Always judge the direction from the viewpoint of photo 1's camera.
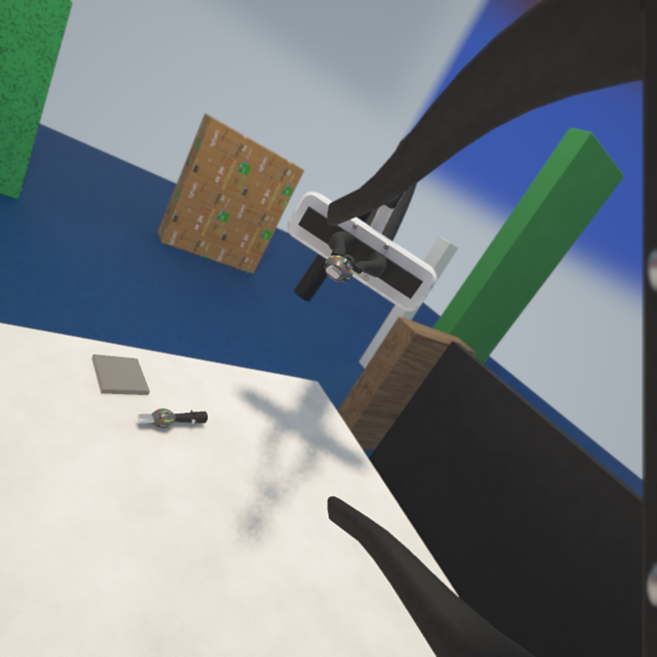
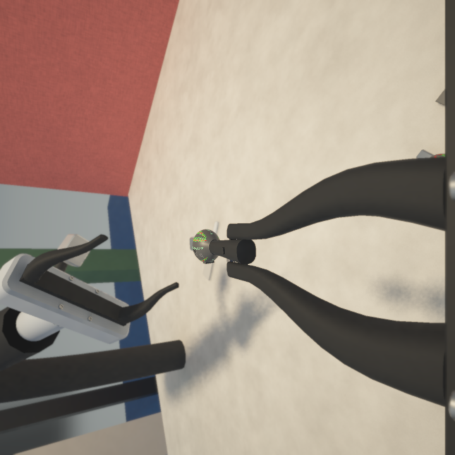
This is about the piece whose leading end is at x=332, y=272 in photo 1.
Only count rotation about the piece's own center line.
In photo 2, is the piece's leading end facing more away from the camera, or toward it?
Away
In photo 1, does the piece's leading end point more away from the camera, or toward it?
Toward
